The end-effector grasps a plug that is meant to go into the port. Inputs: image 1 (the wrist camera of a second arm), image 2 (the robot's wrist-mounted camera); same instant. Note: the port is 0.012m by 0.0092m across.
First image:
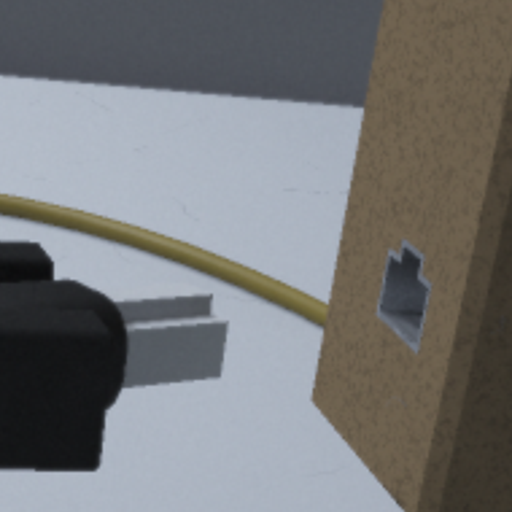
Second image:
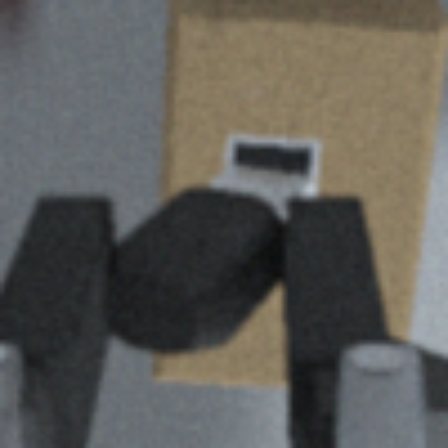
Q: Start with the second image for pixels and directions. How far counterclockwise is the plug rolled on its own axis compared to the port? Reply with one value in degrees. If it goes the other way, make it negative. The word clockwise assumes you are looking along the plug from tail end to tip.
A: 4

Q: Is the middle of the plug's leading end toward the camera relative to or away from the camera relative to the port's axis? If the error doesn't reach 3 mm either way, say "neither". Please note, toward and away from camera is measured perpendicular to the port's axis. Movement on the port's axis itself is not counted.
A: Toward

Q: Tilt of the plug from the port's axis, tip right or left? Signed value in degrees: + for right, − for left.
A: 21

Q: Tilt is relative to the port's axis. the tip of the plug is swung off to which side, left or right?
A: right

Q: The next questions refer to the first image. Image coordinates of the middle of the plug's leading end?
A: (195, 335)

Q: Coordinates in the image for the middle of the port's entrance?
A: (403, 299)

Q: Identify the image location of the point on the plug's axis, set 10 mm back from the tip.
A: (124, 341)

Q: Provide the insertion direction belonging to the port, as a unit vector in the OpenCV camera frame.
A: [0.97, 0.00, 0.23]

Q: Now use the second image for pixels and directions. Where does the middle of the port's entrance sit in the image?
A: (272, 166)

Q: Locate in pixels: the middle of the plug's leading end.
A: (273, 195)

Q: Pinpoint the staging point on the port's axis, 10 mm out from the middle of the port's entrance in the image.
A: (272, 190)

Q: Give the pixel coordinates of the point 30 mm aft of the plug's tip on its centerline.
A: (174, 290)

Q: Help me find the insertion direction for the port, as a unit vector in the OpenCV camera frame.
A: [0.00, -0.43, 0.90]

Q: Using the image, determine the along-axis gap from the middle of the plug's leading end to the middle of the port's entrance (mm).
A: 24.9 mm

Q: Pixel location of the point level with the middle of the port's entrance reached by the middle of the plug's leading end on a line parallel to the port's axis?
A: (271, 133)

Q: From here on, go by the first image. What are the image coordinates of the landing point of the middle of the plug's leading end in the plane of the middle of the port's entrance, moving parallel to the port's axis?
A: (396, 341)
